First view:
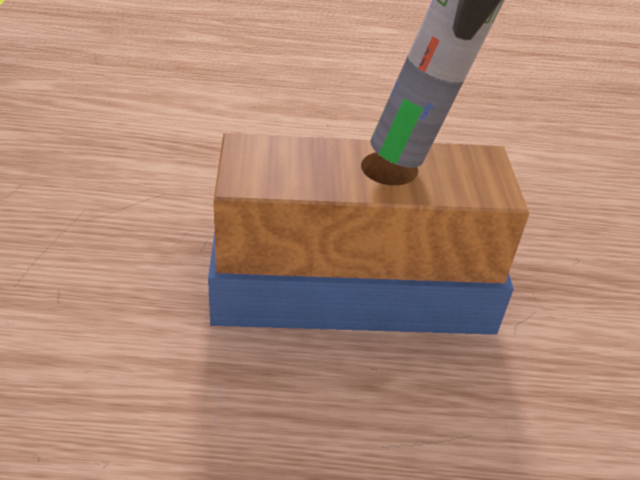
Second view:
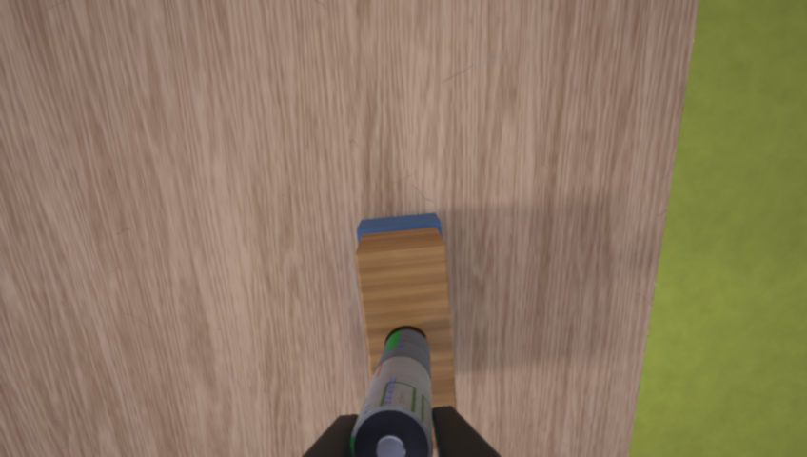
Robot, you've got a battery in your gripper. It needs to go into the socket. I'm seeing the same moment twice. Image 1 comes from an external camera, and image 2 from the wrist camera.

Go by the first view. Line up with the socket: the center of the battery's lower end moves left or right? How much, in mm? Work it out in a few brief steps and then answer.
Tip at (396, 151), socket at (389, 167)
Gap along the axis ≈ 7.7 mm
Pushed straight in, it lands at (393, 168)
Its miss has a component of 4.1 px right
Scale that way ≈ 2.7 px/mm
Offset = 4.1 / 2.7 = 1.5 mm
So: left, 1.5 mm
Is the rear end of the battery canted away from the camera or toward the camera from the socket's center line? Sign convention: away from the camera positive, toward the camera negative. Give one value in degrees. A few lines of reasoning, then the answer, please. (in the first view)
If it were straight, the battery would be seen about 56° from end-on
It's seen about 64° from end-on
Its rear end leans 64 - 56 = 8° away from the camera, so its tip points toward the camera
So: 8
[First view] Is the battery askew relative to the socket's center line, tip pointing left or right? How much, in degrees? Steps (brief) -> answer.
Tip at (396, 151)
30 mm back along its center line: (430, 78)
If it were straight, that would be at (409, 77)
The difference has a component of 21.5 px right
At about 2.97 px/mm, that's 21.5 / 2.97 = 7.2 mm
Its rear end leans asin(7.2 / 30) = 14° that way, so its tip points left
So: left, 14°
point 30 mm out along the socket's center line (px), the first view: (401, 97)
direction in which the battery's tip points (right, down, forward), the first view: [-0.32, 0.76, 0.56]
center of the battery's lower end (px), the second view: (407, 352)
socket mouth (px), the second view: (406, 345)
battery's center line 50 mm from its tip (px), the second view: (397, 407)
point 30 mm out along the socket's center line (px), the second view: (409, 389)
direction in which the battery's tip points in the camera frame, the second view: [0.07, 0.02, 1.00]
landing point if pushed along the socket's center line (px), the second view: (406, 342)
